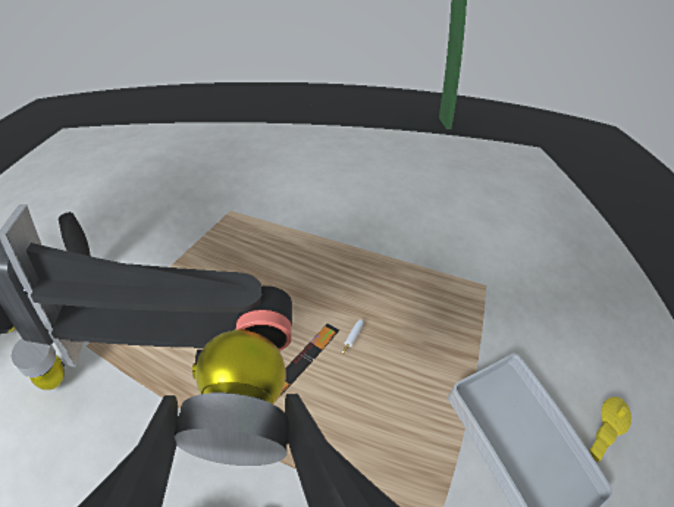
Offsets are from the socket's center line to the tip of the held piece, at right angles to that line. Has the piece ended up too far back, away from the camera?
Yes
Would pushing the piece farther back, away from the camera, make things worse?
Yes
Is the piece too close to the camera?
No.
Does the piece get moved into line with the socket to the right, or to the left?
right
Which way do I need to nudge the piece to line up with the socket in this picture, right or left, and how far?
Right, 9.1 mm
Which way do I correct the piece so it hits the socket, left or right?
right
